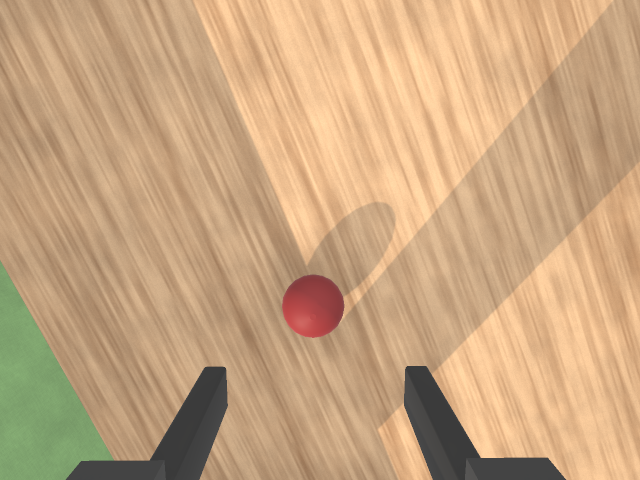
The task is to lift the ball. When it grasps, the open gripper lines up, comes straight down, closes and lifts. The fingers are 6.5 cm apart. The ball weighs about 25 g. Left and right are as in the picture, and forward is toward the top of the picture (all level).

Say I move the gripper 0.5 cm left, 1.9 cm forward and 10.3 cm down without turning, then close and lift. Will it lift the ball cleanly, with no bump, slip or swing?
No

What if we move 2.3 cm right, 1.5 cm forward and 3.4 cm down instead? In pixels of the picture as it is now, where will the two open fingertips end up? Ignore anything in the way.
(294, 313) and (437, 313)

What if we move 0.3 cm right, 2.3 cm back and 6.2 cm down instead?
(261, 363) and (381, 363)

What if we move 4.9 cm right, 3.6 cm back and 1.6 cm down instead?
(355, 444) and (507, 443)

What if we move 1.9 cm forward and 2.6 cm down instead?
(239, 312) and (391, 312)

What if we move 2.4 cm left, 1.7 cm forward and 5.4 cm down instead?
(203, 296) and (333, 296)

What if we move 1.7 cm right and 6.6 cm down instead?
(287, 319) and (407, 319)

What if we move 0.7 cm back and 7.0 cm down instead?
(257, 329) and (374, 329)
